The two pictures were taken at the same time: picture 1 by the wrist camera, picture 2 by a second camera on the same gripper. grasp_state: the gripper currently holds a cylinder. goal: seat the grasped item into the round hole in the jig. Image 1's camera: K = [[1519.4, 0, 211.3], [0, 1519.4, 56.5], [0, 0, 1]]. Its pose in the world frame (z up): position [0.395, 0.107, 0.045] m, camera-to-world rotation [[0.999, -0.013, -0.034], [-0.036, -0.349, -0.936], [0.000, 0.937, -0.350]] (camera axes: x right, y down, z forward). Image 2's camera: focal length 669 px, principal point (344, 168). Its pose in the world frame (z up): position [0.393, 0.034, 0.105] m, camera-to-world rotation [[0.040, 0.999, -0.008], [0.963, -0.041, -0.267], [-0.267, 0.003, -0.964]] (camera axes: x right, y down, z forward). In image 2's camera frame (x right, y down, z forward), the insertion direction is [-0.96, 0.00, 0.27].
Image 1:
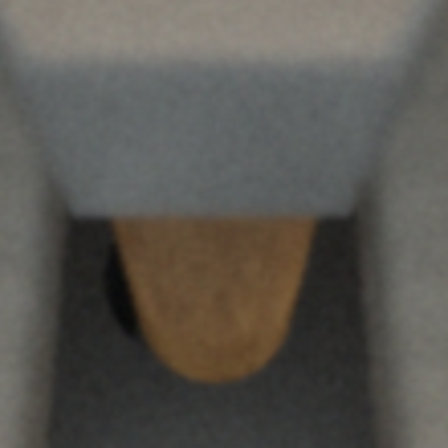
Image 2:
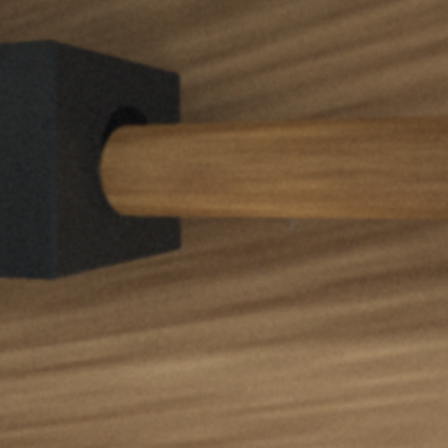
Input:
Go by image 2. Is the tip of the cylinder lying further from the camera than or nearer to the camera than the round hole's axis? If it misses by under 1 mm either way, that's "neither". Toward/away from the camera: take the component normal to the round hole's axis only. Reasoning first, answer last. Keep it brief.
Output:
Image 2: tip at (120, 170), round hole at (130, 152)
Image 1: tip at (215, 308), round hole at (185, 276)
Let g be the gap along the axis, d the offset away from image 2's camera, and s the offset downward in image 2
s ≈ 2.6 mm
In image 2 it looks -1.4 mm out along the axis: 0.84 g + 0.55 d - 0.01 s = -1.4
In image 1 it looks -2.9 mm out along the axis: 0.21 g + 0.97 d - 0.07 s = -2.9
Solving: g = 0.2 mm, d = -2.9 mm
Answer: nearer

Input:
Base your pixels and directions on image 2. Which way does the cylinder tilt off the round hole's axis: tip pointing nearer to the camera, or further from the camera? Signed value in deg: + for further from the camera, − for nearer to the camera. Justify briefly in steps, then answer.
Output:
If it were straight, the cylinder would be seen about 56° from end-on
It's seen about 55° from end-on
Its rear end leans 56 - 55 = 1° nearer to the camera, so its tip points further from the camera
Answer: +1

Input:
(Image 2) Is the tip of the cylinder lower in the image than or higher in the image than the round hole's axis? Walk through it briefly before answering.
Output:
Tip at (120, 170), round hole at (130, 152)
Gap along the axis ≈ 0.2 mm
Pushed straight in, it lands at (119, 170)
Its miss has a component of 17.5 px toward the bottom of the picture
Scale that way ≈ 6.78 px/mm
Offset = 17.5 / 6.78 = 2.6 mm
Answer: lower

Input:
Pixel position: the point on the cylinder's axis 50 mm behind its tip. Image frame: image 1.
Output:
(212, 141)

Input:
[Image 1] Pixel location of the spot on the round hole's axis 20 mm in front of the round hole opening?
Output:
(180, 219)

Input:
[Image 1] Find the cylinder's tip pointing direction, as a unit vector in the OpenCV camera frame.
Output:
[0.00, 0.34, 0.94]

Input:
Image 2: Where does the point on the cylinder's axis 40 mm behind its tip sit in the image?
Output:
(389, 168)

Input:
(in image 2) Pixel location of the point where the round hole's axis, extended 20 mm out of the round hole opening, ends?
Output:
(254, 151)

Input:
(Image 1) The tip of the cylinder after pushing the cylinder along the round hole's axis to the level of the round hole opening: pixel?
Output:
(215, 308)

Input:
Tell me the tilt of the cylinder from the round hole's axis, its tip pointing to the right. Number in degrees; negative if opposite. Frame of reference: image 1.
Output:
0

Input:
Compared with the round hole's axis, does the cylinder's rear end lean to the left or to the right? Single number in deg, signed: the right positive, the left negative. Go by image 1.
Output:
0
